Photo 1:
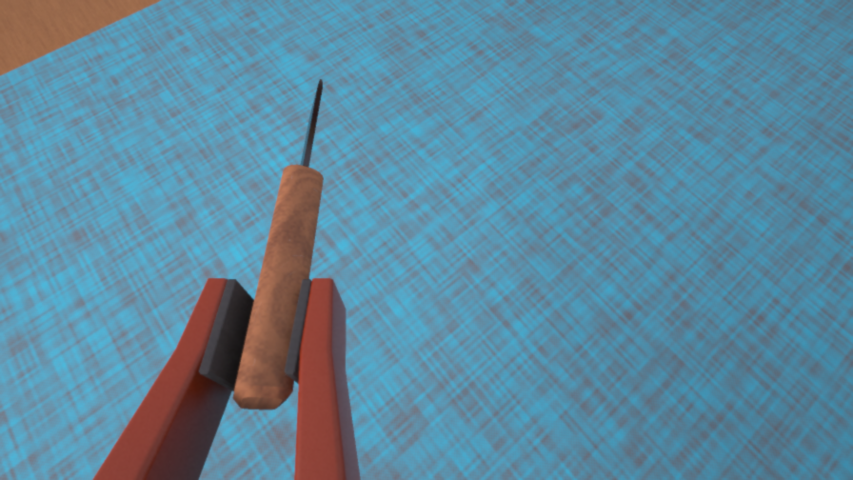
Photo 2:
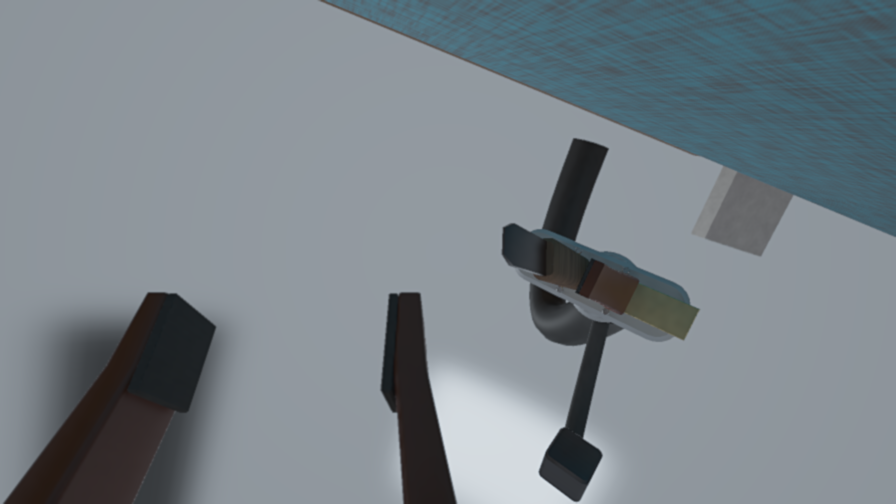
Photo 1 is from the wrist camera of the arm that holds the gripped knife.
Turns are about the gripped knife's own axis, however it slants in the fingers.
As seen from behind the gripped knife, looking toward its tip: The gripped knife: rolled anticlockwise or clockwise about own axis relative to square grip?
clockwise
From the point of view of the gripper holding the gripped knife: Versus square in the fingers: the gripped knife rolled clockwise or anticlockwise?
clockwise
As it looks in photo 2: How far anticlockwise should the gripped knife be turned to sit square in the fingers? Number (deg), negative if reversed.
-25
